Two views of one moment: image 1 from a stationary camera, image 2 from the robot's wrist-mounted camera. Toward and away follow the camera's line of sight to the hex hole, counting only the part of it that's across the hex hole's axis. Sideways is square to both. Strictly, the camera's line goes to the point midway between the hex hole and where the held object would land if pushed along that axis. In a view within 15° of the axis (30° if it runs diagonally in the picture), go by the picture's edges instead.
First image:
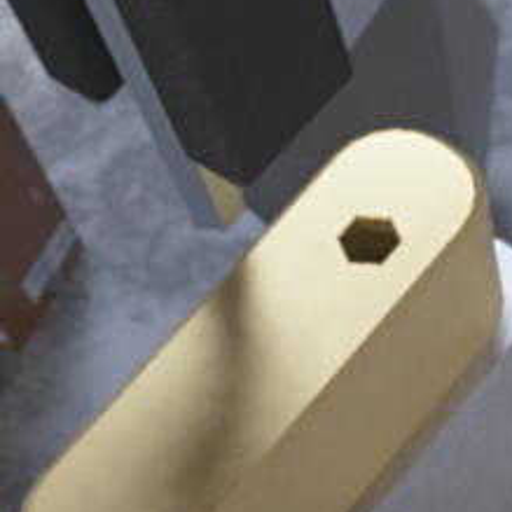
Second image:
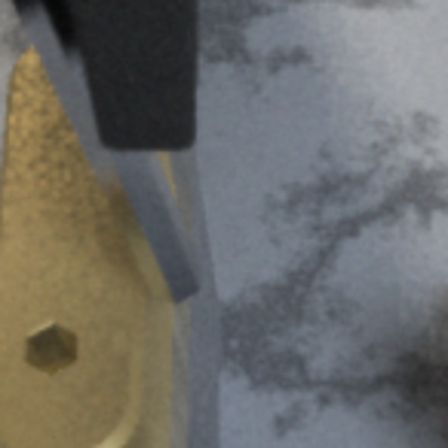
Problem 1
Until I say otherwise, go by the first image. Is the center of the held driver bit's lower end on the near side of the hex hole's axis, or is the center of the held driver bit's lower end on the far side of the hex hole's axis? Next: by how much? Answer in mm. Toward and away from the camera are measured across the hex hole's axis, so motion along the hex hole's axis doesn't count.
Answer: 9.7 mm to the far side

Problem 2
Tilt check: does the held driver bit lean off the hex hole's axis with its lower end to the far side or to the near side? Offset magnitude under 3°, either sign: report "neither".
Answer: Far side

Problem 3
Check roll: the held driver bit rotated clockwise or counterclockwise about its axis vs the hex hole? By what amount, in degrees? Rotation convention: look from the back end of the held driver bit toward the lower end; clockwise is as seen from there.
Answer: 0°

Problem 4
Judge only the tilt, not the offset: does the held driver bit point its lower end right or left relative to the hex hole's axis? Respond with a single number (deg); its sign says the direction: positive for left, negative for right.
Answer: 0

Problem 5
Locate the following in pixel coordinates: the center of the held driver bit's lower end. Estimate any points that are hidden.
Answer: (216, 207)

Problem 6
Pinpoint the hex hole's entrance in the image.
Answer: (369, 239)

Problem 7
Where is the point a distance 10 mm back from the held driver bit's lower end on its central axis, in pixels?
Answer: (201, 174)

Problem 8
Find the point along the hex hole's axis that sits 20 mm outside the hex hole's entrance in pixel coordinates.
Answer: (341, 145)

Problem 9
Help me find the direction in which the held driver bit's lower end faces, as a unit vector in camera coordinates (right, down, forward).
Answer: [-0.09, 0.31, 0.95]

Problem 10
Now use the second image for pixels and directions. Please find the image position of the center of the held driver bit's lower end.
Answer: (178, 284)

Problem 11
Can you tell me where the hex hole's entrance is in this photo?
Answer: (51, 348)

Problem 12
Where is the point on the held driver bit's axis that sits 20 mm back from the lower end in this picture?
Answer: (125, 162)

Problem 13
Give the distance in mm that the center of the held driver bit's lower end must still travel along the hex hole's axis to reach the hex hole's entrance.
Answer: 2.1 mm

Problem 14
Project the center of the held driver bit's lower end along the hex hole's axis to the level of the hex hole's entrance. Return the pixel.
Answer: (180, 294)

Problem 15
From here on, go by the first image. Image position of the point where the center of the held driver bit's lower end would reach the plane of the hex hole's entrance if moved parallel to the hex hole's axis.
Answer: (220, 216)

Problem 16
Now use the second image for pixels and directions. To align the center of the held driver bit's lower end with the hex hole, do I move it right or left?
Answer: Left

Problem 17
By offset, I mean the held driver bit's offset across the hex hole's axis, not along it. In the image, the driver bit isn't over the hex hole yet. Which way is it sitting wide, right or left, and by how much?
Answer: Right, 18.4 mm
